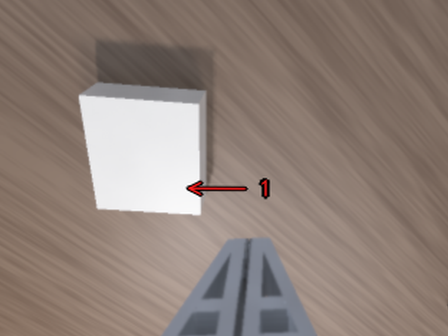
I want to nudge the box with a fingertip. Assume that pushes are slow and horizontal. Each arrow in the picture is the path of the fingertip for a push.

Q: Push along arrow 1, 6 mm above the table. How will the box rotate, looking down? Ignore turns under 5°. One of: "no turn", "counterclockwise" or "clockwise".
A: clockwise
